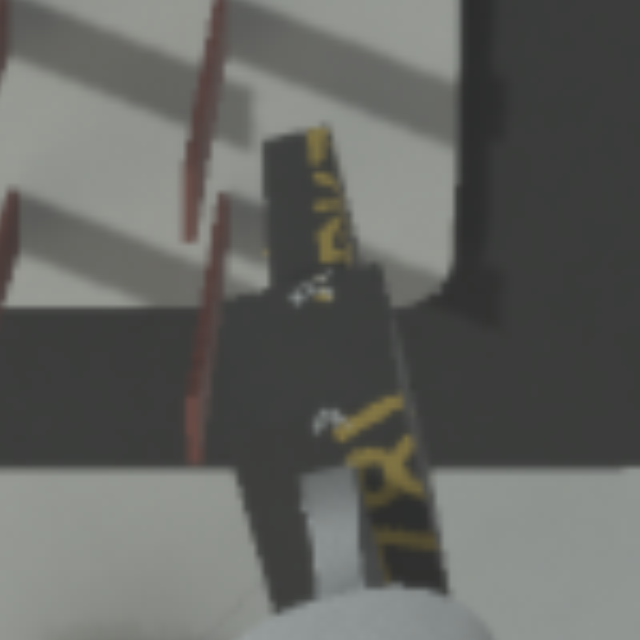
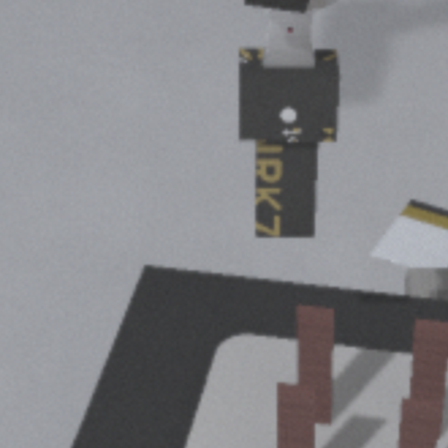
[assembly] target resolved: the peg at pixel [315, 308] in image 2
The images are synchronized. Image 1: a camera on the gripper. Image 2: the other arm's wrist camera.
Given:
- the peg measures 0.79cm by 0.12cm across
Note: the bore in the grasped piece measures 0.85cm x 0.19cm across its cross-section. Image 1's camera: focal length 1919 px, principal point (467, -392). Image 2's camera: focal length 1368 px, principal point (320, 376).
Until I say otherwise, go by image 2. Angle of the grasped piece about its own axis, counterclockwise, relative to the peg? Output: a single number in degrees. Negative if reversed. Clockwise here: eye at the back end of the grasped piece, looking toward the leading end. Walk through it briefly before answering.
Across its leading end, its midline runs from (254, 229) to (314, 230)
Matched to the peg, that would run from (255, 226) to (313, 233)
So it's rolled about 12° counterclockwise
Final answer: +12
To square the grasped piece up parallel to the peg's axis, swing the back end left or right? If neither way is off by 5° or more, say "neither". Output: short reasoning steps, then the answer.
Leading end at (284, 230)
30 mm back along its center line: (287, 104)
If it were straight, that would be at (283, 111)
The difference has a component of 4.3 px right
At about 4.95 px/mm, that's 4.3 / 4.95 = 0.9 mm
Its back end leans asin(0.9 / 30) = 2° that way, so its leading end points left
Final answer: neither
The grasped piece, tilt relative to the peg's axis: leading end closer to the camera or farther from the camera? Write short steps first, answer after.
Leading end at (284, 230)
30 mm back along its center line: (287, 104)
If it were straight, that would be at (283, 111)
The difference has a component of 8.0 px farther from the camera
At about 2.79 px/mm, that's 8.0 / 2.79 = 2.9 mm
Its back end leans asin(2.9 / 30) = 6° that way, so its leading end points closer to the camera
Final answer: Closer
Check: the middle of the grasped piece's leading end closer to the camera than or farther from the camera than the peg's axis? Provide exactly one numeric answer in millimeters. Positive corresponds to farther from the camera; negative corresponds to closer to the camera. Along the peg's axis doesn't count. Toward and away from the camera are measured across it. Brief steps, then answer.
Image 2: leading end at (284, 230), peg at (315, 308)
Image 1: leading end at (309, 191), peg at (189, 206)
Let g be the gap along the axis, d the offset away from image 2's camera, and s the offset to the right in image 2
s ≈ -6.7 mm
In image 2 it looks 16.8 mm out along the axis: 0.75 g + 0.66 d + 0.01 s = 16.8
In image 1 it looks 10.2 mm across the axis (right is positive): 0.94 d + 0.33 s = 10.2
Solving: g = 10.9 mm, d = 13.2 mm
Final answer: +13.2
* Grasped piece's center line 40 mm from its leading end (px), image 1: (343, 538)
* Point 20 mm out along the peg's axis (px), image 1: (164, 346)
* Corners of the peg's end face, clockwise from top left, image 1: (181, 170), (194, 170), (196, 242), (183, 242)
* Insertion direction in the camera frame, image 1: [-0.04, -0.29, 0.96]
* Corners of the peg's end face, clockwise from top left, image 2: (298, 304), (334, 309), (333, 312), (297, 308)
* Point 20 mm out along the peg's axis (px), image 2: (316, 235)
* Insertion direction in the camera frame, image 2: [-0.01, 0.71, 0.70]
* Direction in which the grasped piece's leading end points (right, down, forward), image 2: [-0.04, 0.78, 0.63]
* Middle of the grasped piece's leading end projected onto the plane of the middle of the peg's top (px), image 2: (284, 269)
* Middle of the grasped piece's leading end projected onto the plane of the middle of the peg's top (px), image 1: (314, 123)
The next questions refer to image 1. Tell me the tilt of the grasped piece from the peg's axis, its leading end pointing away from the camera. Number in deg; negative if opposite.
0
